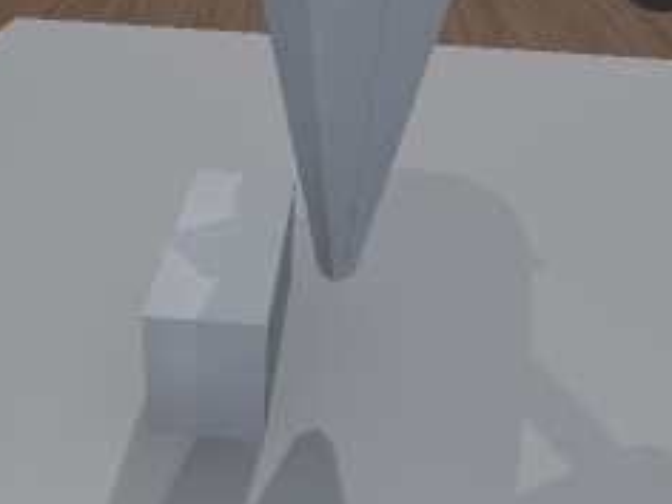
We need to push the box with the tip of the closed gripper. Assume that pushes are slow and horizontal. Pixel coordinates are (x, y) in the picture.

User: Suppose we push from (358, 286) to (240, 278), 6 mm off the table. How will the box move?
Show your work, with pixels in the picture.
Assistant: In the picture, it goes mostly left.
The center of mass is at (227, 294). Projected to the push's height, it's at (227, 328).
The push's line passes above the center of mass.
Pushing left, above the center of mass, turns it counterclockwise.
Answer: It slides, and turns counterclockwise by about 25° (seen from above).
